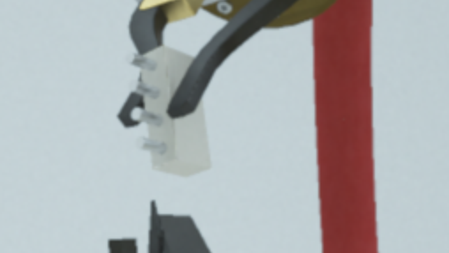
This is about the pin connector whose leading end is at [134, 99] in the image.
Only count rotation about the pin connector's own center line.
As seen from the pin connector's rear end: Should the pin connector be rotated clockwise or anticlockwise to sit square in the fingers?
Anticlockwise

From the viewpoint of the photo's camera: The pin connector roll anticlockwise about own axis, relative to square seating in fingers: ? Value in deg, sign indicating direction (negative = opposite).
10

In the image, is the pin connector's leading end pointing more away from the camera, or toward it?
Toward
